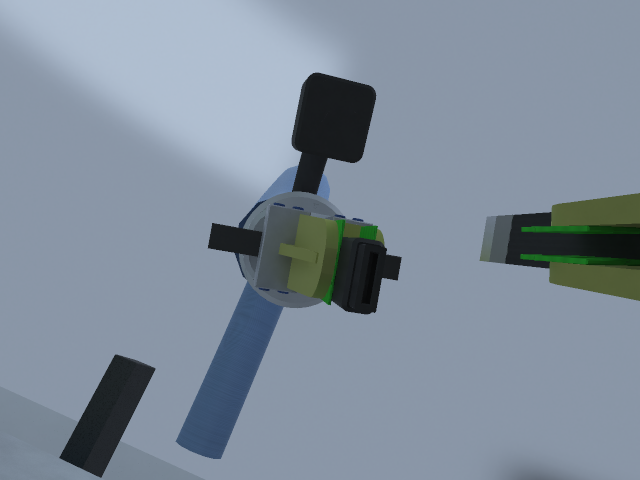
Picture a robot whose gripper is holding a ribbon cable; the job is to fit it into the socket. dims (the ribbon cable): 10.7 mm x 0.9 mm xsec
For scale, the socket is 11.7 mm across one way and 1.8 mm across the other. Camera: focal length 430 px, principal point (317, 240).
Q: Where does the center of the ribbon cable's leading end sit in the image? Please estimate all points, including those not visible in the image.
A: (484, 238)
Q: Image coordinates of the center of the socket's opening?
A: (370, 278)
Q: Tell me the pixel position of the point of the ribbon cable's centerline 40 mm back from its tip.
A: (636, 241)
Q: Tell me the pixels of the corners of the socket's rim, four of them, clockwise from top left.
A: (371, 252), (378, 254), (370, 304), (362, 303)
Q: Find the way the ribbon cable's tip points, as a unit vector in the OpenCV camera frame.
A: [-0.18, -0.01, 0.98]
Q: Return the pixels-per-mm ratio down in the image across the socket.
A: 4.4
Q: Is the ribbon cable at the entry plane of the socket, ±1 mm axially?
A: yes
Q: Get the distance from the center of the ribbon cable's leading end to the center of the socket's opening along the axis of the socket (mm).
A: 0.1 mm
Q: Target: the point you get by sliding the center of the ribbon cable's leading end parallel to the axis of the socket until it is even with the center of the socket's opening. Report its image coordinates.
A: (484, 238)
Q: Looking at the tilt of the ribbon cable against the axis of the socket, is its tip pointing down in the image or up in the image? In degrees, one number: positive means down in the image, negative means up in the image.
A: 0
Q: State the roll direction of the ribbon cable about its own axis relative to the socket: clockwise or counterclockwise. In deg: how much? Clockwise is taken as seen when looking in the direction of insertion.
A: 0°
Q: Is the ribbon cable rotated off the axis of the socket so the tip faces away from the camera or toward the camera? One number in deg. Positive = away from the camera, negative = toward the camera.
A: 0
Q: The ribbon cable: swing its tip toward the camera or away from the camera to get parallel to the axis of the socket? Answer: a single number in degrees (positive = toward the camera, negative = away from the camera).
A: 0
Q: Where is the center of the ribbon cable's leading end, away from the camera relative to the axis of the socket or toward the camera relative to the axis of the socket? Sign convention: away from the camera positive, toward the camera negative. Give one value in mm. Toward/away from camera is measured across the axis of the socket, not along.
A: 26.8
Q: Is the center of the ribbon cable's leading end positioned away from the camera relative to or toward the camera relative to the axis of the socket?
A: away
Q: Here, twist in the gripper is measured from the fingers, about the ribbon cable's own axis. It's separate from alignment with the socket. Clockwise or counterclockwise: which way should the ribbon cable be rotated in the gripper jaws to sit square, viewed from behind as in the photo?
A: Counterclockwise
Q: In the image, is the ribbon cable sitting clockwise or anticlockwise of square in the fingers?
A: clockwise
